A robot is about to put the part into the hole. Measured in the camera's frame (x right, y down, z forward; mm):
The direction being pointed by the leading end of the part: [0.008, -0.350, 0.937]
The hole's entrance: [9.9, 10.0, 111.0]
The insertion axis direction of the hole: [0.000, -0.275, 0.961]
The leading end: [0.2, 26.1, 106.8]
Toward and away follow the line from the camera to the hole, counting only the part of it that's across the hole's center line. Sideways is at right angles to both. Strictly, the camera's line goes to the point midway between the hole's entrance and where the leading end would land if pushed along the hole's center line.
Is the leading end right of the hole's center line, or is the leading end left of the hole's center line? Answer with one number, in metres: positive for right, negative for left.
-0.011
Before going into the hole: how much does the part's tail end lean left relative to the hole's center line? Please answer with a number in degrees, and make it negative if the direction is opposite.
0.9
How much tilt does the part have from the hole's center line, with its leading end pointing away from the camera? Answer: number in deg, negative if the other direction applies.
-4.4
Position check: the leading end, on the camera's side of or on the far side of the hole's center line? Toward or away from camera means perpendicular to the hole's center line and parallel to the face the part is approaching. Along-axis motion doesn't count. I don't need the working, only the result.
Far side
